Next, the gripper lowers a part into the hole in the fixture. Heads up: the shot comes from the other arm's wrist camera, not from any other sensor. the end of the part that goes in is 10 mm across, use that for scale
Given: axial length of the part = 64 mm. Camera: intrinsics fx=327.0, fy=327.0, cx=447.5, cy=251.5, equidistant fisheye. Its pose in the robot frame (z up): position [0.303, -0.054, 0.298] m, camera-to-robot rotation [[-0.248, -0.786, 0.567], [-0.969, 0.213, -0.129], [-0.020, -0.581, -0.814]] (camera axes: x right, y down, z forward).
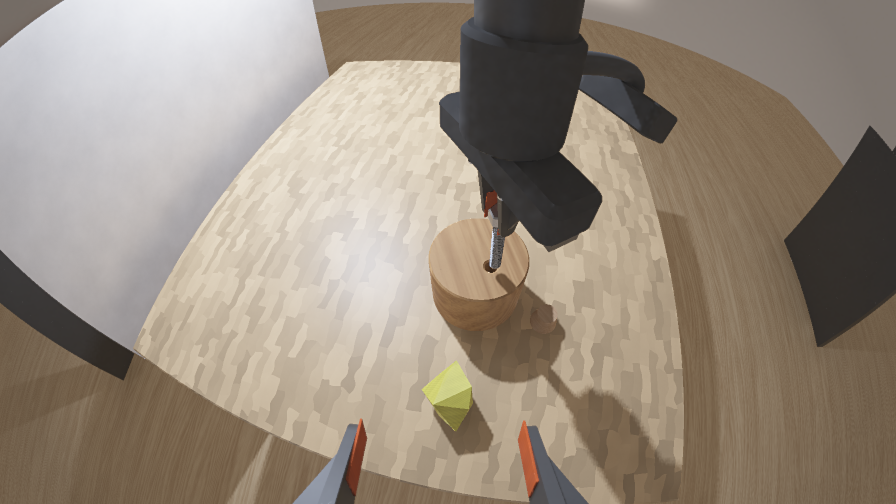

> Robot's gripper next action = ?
Move the part 3 mm left and 3 mm away from the camera. Then guide it straight in.

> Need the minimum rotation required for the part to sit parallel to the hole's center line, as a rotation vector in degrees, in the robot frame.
[1, -1, 0]

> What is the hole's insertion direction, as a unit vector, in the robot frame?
[0.00, 0.00, -1.00]

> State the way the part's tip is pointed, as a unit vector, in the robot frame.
[-0.01, -0.02, -1.00]

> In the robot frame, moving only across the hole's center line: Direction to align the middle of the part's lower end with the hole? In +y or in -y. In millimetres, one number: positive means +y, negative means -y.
1

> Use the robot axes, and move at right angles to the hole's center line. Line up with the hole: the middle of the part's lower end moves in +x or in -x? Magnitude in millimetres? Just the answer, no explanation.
+x, 4 mm
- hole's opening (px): (491, 266)
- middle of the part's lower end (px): (495, 264)
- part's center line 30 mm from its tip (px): (497, 242)
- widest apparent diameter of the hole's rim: 13 px
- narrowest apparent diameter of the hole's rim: 11 px
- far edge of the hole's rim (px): (492, 261)
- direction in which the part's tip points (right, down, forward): [0.05, 0.59, 0.81]
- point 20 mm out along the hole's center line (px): (493, 252)
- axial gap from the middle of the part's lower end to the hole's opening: 9 mm
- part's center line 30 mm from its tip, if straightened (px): (498, 242)
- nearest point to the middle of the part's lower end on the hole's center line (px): (492, 260)
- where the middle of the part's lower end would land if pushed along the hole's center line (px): (493, 270)
